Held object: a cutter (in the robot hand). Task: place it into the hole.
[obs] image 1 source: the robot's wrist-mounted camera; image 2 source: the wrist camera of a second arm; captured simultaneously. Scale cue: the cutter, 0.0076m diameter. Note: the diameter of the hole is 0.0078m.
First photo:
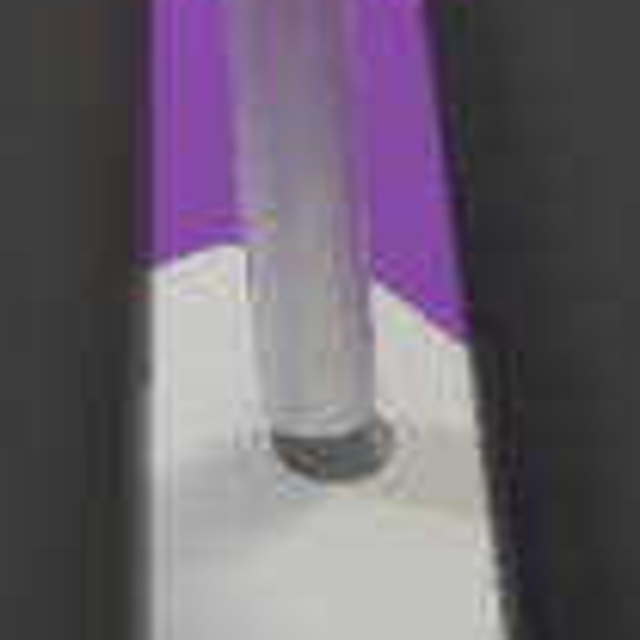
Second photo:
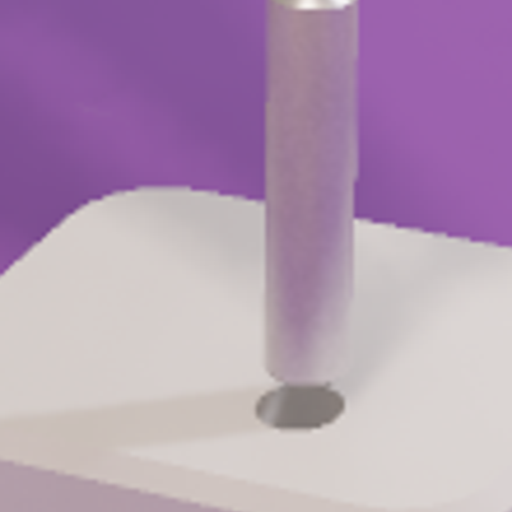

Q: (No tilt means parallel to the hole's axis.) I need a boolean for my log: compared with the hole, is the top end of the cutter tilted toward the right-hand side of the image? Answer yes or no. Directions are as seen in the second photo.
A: yes
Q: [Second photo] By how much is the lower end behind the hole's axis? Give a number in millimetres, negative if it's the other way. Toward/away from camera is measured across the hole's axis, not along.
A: 0.8
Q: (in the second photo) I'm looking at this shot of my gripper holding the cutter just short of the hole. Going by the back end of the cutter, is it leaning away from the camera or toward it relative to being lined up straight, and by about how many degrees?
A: Away from the camera, 2°
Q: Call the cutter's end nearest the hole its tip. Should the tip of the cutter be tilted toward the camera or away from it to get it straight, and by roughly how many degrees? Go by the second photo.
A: Away from the camera, 2°
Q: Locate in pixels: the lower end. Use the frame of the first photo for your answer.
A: (317, 406)
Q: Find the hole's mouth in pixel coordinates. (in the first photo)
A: (333, 440)
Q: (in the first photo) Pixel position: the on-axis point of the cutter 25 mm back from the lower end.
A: (294, 65)
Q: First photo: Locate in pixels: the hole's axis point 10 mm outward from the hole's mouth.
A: (334, 309)
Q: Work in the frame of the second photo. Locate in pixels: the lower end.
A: (307, 371)
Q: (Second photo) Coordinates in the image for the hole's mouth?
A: (299, 406)
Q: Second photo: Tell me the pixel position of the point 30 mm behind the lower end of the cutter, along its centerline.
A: (312, 46)
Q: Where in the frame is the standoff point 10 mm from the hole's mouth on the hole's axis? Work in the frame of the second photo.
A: (295, 302)
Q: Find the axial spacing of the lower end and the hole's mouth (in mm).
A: 2.9 mm
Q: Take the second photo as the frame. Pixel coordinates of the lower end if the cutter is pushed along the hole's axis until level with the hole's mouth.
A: (308, 401)
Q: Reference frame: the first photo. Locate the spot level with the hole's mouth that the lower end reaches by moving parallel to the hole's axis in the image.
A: (317, 444)
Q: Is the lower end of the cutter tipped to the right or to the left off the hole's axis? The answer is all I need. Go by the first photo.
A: right
